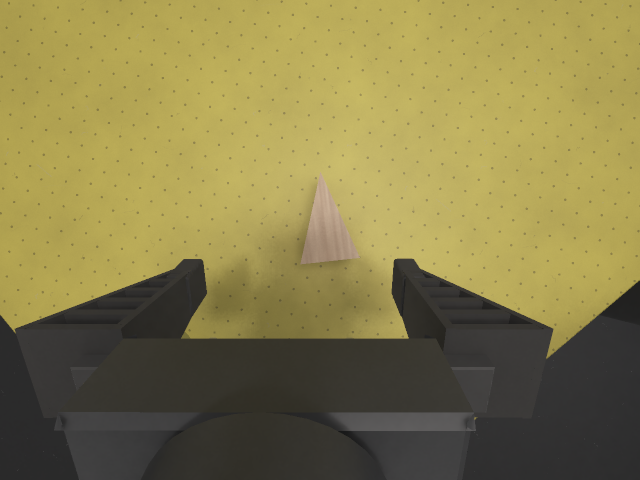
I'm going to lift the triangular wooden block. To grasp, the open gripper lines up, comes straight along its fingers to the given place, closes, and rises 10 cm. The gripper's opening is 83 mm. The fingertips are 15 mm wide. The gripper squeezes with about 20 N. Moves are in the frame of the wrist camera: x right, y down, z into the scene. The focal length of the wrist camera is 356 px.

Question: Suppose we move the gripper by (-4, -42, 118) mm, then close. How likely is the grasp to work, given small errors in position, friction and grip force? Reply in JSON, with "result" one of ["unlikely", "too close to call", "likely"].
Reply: {"result": "likely"}

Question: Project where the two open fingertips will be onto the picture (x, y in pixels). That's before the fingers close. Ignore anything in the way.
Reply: (248, 206) and (355, 206)

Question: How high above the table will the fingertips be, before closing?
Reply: 15 mm
